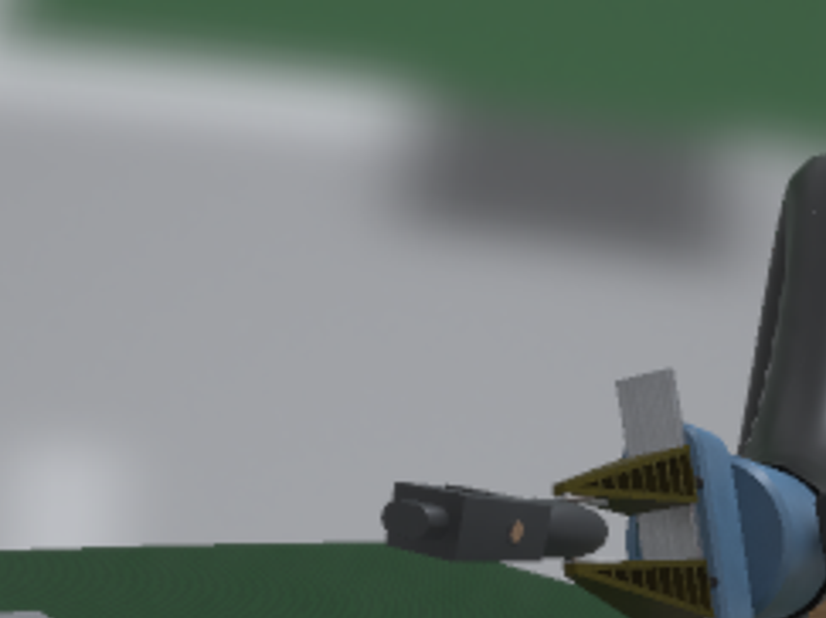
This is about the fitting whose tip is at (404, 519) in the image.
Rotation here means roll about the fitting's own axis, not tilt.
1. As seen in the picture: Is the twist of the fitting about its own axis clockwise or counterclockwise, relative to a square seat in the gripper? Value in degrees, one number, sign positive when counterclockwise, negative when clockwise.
-21
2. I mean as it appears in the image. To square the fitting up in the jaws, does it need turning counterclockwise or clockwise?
counterclockwise
